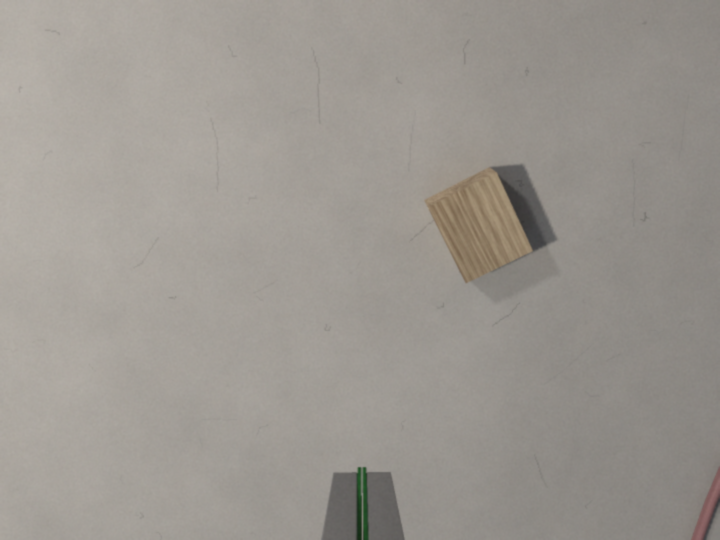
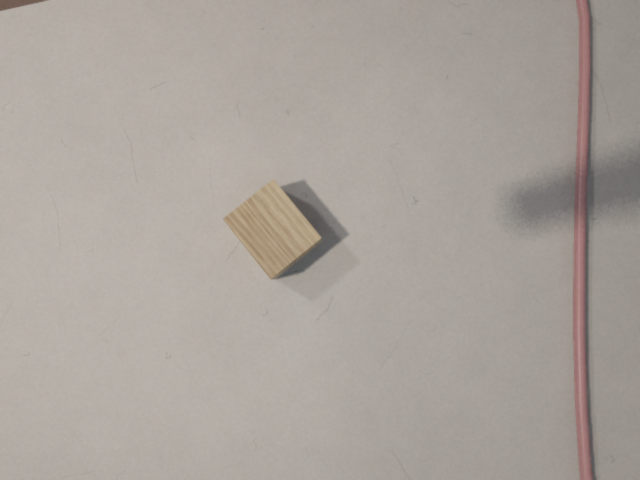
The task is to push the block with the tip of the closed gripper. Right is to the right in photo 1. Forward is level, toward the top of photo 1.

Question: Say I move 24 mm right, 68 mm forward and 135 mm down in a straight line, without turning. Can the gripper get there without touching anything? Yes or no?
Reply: Yes
